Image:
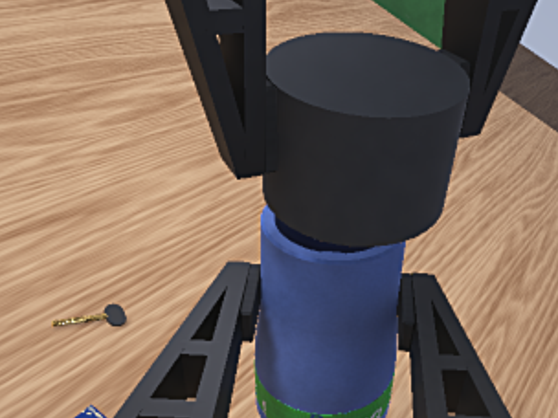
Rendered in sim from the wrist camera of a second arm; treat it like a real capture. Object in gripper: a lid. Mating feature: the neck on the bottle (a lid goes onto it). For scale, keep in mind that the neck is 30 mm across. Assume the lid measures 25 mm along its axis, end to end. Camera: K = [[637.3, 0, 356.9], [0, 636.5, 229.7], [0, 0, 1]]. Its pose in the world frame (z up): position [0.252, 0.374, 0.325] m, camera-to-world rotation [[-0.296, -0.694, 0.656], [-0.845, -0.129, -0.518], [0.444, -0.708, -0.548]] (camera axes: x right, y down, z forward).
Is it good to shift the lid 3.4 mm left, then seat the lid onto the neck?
Not yet. Swing the lid's back end 2 degrees away from the camera, pivoting on its leading end. Then make that move, and push it straight on.

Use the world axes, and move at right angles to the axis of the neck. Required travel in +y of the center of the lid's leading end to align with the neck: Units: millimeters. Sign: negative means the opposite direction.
+3.0

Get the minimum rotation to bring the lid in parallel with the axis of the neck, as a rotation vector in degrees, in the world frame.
[0, 3, -1]

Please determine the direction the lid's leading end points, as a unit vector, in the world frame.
[-0.13, -0.33, -0.93]
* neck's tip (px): (334, 217)
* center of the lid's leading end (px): (353, 191)
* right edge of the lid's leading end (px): (443, 199)
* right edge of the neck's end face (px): (405, 222)
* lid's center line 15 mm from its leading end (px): (361, 123)
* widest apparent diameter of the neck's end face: 142 px
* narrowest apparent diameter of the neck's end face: 78 px
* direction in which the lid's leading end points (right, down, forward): [-0.10, 0.79, 0.60]
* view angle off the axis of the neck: 56 degrees
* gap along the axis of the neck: 6.5 mm
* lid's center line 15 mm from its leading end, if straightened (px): (359, 121)
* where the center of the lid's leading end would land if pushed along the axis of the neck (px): (351, 218)
